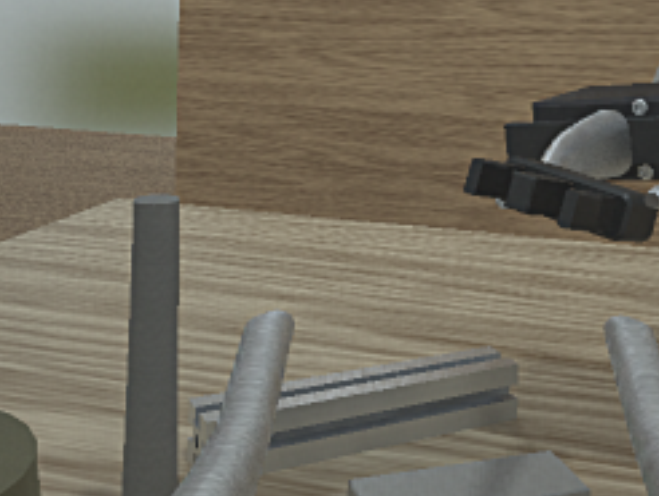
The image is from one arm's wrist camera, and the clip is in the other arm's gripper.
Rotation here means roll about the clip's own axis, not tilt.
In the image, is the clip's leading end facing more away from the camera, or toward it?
Toward

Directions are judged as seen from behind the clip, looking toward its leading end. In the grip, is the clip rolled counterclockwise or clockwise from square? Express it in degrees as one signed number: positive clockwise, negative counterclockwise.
-17

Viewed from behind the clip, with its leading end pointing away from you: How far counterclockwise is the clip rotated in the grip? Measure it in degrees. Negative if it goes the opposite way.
17

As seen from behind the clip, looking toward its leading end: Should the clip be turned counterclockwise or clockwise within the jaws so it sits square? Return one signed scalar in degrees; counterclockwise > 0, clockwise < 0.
-17

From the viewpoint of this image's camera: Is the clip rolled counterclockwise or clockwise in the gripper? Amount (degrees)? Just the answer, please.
17° clockwise
